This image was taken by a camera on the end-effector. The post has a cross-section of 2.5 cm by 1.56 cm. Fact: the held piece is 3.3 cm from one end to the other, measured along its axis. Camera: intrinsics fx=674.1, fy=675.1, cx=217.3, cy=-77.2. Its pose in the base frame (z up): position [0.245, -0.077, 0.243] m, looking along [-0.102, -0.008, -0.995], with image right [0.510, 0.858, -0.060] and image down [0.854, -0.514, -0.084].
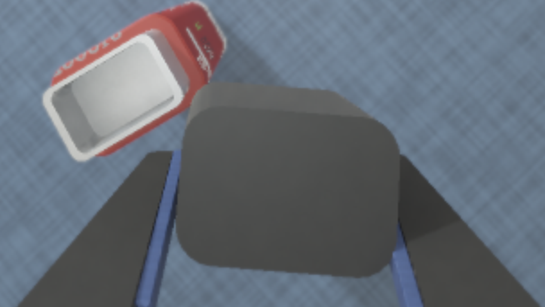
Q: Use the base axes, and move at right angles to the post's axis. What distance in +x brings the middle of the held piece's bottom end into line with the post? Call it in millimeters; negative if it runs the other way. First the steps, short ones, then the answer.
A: Move right ≈ -30.8 mm, along [0.51, 0.86, 0.00]
Move down in the image ≈ -8.2 mm, along [0.86, -0.51, 0.00]
x: -30.8 × 0.51 + -8.2 × 0.86 = -22.8 mm
=> -22.8
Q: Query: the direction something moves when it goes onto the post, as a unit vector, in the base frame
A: [0.00, 0.00, -1.00]
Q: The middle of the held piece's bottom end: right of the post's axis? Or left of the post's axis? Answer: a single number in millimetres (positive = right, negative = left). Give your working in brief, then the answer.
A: Leading end at [269, 144], post at [112, 97]
Gap along the axis ≈ 1.4 mm
Pushed straight on, it lands at [269, 142]
Its miss has a component of 157.4 px right
Scale that way ≈ 5.12 px/mm
Offset = 157.4 / 5.12 = 30.7 mm
=> 30.7
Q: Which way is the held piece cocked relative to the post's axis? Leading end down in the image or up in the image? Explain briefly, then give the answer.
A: Leading end at [269, 144]
30 mm back along its center line: [286, 185]
If it were straight, that would be at [273, 193]
The difference has a component of 8.5 px up in the image
At about 7.04 px/mm, that's 8.5 / 7.04 = 1.2 mm
Its rear end leans asin(1.2 / 30) = 2° that way, so its leading end points down in the image
=> down
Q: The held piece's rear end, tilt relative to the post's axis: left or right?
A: right
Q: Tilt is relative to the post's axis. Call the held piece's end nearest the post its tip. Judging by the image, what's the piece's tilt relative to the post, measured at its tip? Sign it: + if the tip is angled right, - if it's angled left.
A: -4°
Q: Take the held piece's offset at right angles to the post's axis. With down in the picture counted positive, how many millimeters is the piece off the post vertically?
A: 8.2 mm
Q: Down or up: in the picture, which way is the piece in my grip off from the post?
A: down
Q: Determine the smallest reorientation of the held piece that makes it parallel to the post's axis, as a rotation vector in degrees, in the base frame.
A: [4, 0, 0]
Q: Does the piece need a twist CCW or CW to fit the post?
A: It needs a 35° twist CCW.
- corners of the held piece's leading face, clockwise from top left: [192, 79], [354, 91], [348, 210], [183, 197]
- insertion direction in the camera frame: [0.06, 0.08, 0.99]
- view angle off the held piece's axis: 12°
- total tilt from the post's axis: 4°
